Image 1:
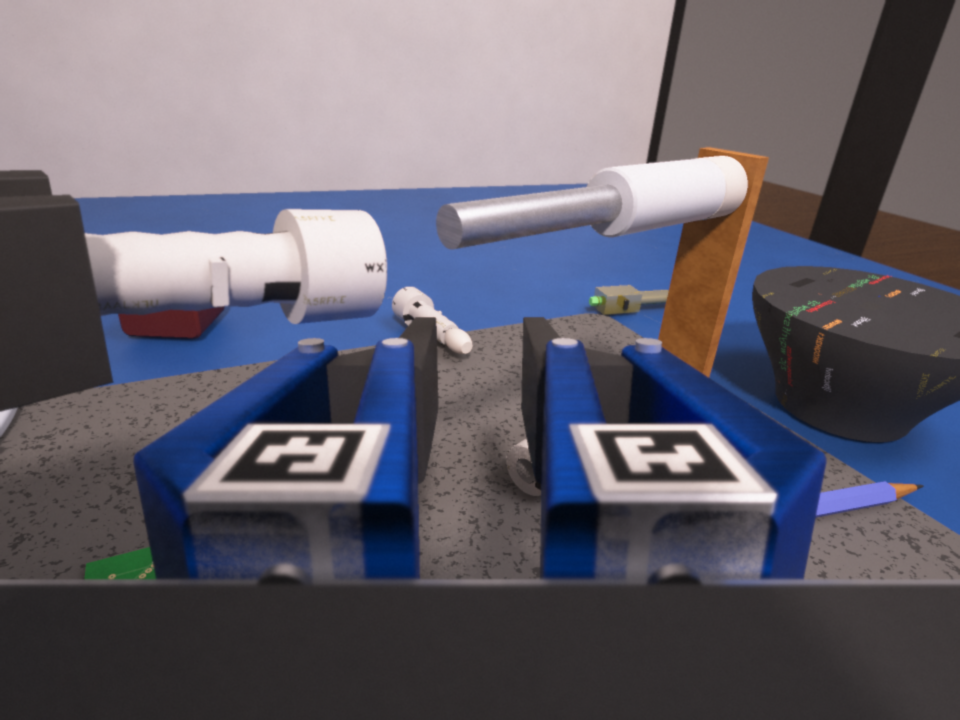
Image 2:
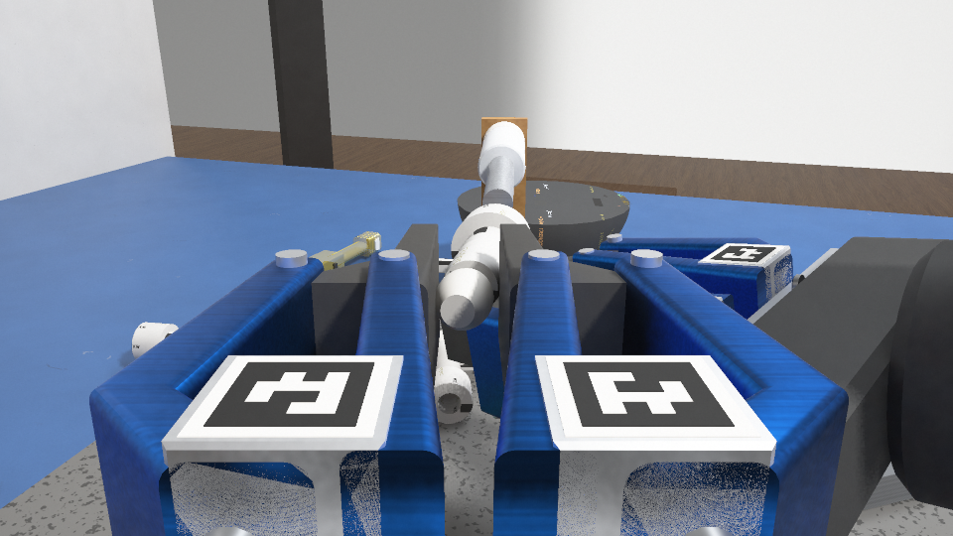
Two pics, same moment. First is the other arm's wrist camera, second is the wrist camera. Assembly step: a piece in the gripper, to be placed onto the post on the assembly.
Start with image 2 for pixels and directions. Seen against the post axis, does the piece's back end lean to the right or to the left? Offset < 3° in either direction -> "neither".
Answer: left

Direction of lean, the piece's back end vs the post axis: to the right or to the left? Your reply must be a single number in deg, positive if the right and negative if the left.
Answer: -5

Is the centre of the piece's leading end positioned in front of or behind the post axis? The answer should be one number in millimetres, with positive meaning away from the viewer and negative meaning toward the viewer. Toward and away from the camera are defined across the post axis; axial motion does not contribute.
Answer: 4

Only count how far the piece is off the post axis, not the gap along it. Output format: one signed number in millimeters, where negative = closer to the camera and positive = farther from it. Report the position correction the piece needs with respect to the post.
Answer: -4

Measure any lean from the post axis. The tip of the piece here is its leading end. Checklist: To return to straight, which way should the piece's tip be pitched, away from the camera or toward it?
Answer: The tip should be pitched 5° toward the camera.

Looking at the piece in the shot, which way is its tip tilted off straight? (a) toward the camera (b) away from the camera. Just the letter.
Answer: b
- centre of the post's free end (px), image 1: [448, 227]
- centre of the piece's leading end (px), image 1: [364, 264]
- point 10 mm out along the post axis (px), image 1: [403, 233]
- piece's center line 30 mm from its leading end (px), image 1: [172, 272]
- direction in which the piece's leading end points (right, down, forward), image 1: [0.81, -0.13, 0.57]
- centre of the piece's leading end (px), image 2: [495, 239]
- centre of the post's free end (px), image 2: [497, 203]
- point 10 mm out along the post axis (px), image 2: [496, 213]
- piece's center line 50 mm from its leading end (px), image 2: [466, 294]
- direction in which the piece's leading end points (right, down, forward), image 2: [0.14, -0.25, 0.96]
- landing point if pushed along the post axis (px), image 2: [497, 219]
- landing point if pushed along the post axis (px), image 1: [448, 249]
